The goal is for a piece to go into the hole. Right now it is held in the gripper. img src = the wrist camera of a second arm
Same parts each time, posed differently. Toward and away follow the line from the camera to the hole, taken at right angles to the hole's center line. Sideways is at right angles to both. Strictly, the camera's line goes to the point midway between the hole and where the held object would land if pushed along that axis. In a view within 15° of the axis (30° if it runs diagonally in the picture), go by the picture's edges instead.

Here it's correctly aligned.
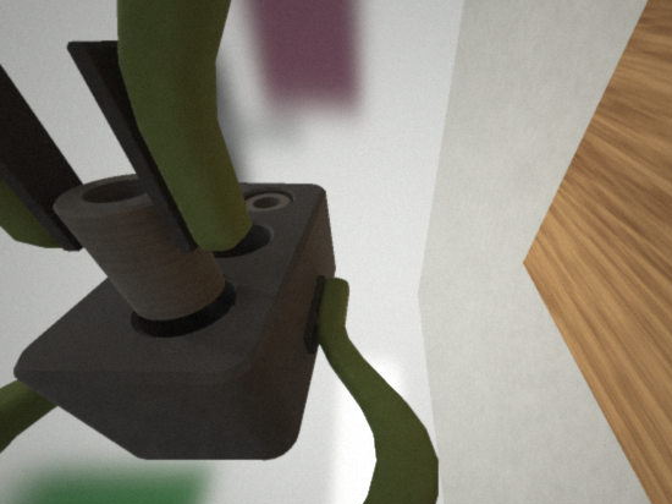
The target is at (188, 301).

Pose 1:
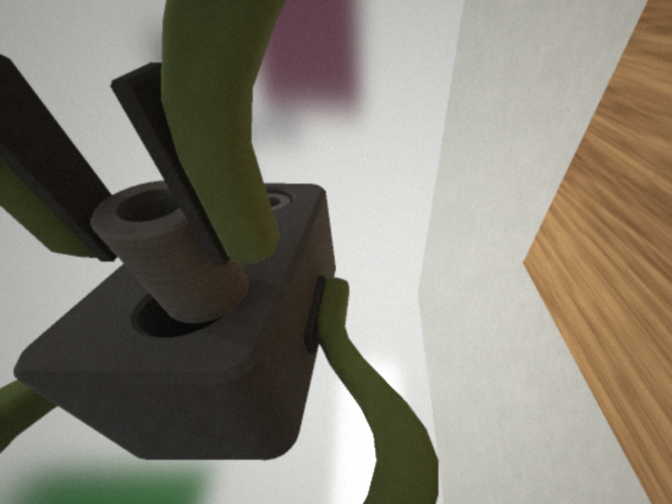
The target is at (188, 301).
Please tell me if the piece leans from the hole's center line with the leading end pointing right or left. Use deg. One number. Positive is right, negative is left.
4

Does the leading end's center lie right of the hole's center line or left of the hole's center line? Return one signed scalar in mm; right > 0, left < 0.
4.2
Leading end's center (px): (208, 291)
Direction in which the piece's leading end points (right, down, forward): [-0.04, 0.64, 0.77]

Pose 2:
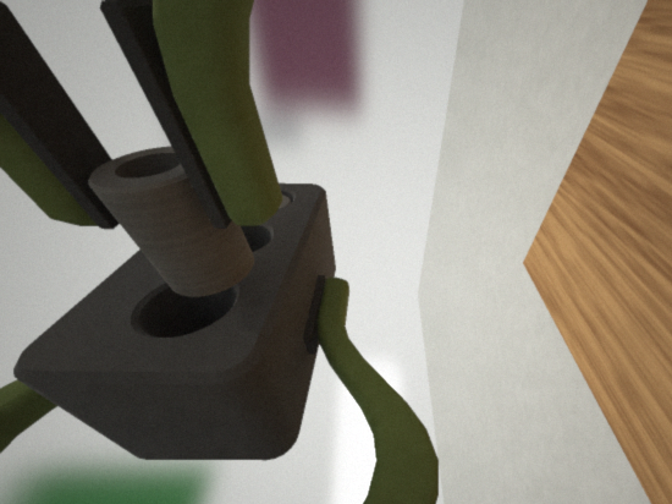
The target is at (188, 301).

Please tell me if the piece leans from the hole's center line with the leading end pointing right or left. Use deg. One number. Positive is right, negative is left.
4

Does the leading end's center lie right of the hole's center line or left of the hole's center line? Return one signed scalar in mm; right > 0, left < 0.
7.0
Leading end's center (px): (213, 268)
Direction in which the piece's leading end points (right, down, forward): [0.02, 0.68, 0.74]

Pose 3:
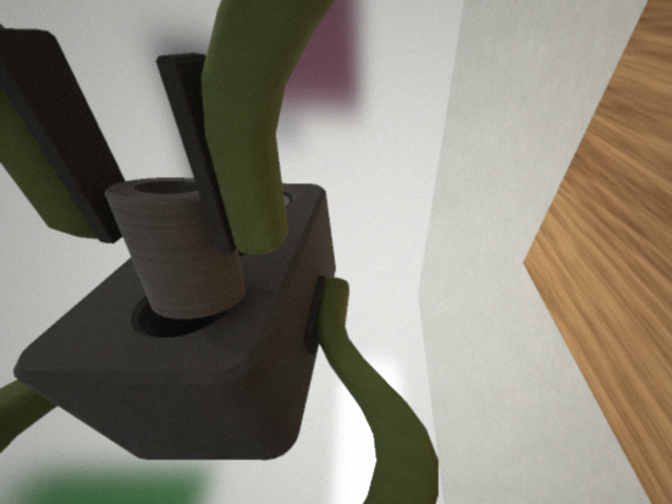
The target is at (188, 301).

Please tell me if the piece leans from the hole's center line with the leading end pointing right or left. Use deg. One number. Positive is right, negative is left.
-10

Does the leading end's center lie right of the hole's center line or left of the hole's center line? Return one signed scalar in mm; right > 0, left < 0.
2.7
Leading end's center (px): (201, 294)
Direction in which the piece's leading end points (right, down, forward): [-0.10, 0.84, 0.53]

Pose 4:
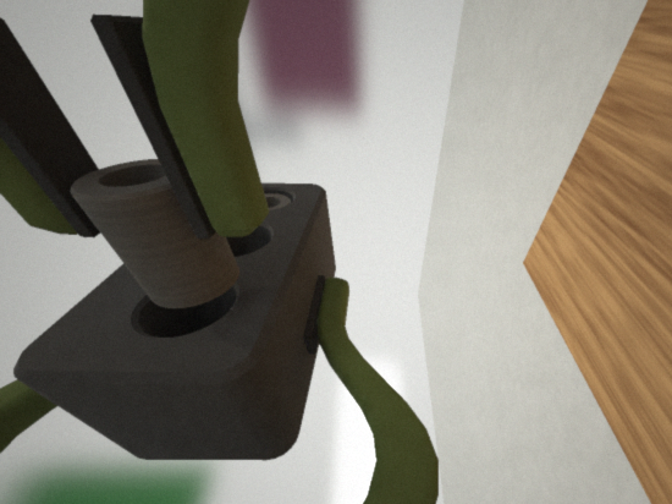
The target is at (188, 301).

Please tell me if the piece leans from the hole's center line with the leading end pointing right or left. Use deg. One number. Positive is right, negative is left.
1

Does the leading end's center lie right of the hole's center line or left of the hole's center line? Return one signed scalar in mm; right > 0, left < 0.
3.3
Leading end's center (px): (196, 280)
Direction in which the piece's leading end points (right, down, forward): [-0.01, 0.73, 0.68]

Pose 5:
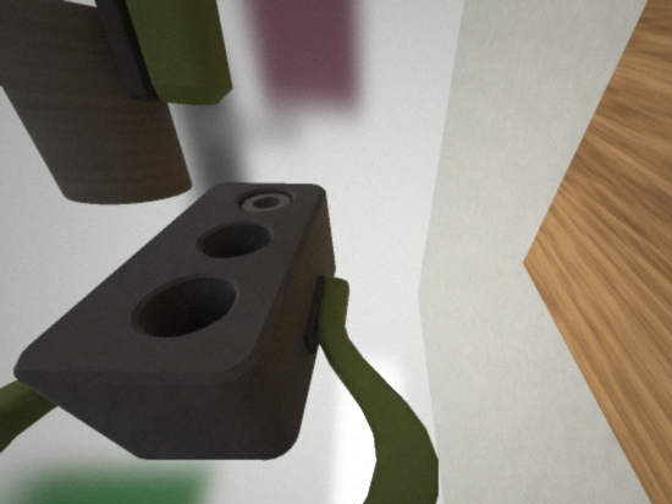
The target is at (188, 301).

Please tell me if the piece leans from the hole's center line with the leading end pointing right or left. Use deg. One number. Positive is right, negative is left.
-7

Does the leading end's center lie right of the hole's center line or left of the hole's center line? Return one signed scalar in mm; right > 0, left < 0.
1.8
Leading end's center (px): (133, 187)
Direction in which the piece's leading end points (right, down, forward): [-0.08, 0.80, 0.59]

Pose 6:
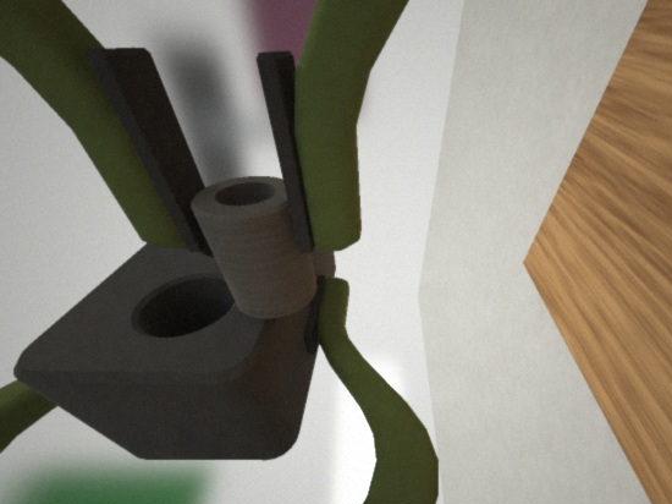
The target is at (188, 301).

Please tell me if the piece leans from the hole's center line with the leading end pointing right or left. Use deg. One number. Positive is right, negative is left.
0

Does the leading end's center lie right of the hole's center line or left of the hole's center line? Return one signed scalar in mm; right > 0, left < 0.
16.4
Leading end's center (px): (277, 290)
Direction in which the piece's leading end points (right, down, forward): [-0.02, 0.73, 0.68]

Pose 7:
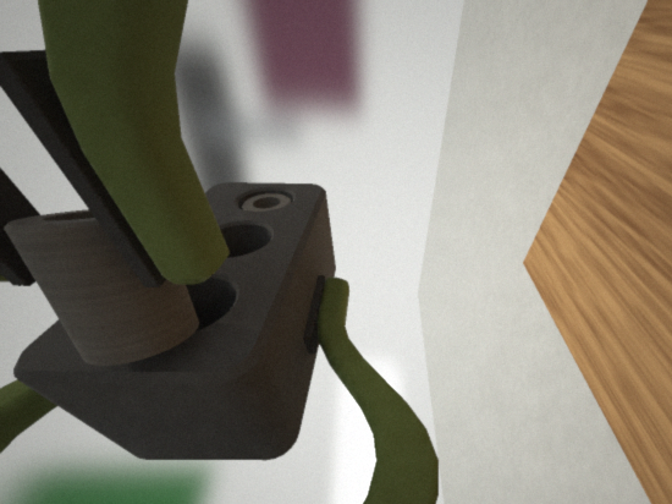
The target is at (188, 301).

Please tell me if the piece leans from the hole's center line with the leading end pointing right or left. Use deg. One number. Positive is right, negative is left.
-10

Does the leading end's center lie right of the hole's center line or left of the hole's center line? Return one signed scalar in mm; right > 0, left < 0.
-8.8
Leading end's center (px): (145, 336)
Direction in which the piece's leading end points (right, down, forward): [0.02, 0.90, 0.44]
